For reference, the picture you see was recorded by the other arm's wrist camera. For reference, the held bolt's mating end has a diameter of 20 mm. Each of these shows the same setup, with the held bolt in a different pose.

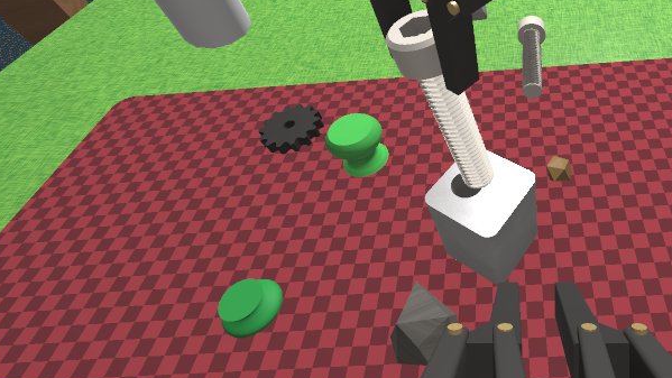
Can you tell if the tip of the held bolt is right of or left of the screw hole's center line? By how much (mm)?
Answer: Right, 8.5 mm
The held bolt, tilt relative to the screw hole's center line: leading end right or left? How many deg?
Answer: Right, 6°
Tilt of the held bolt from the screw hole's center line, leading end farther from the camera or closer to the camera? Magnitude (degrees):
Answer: Closer, 3°
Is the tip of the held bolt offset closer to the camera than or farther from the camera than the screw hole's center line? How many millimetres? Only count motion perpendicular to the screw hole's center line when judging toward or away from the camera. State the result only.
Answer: Farther, 0.3 mm
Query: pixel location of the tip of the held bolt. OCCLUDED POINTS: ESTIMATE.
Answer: (479, 176)
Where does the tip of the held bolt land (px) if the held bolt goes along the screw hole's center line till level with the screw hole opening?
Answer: (480, 180)

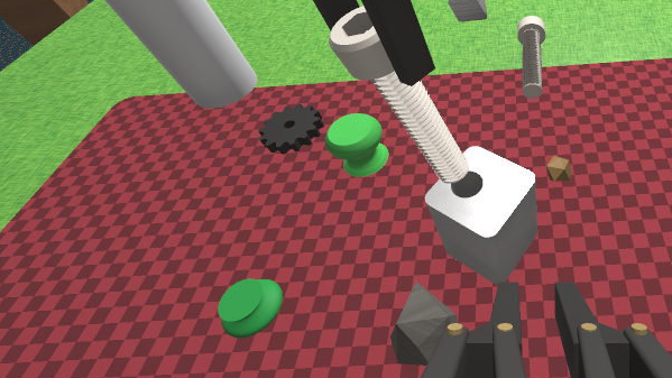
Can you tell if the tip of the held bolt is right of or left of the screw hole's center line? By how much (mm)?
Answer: Left, 5.6 mm
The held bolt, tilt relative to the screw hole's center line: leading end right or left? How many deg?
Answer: Right, 10°
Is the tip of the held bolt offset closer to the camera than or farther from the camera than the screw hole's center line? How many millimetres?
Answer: Farther, 2.6 mm
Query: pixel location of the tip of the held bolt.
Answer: (453, 170)
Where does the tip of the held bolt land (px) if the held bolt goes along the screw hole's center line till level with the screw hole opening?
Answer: (457, 183)

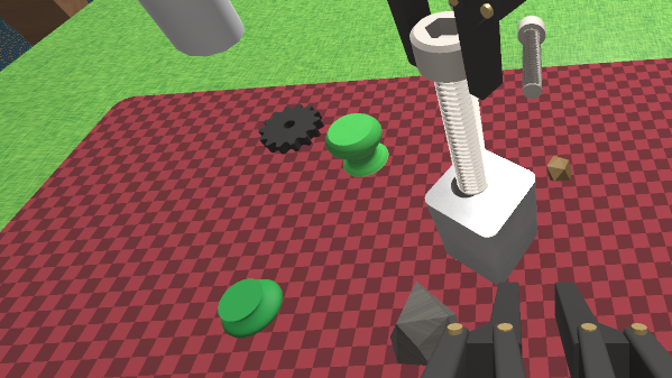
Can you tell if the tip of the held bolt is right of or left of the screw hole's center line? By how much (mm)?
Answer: Right, 4.1 mm
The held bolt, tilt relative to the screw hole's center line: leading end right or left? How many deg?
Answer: Left, 2°
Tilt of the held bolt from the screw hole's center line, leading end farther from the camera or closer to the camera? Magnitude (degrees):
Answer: Closer, 1°
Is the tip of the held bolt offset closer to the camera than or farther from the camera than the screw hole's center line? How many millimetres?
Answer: Closer, 4.0 mm
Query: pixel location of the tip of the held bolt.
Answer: (473, 183)
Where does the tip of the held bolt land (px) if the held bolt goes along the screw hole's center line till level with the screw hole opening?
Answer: (474, 187)
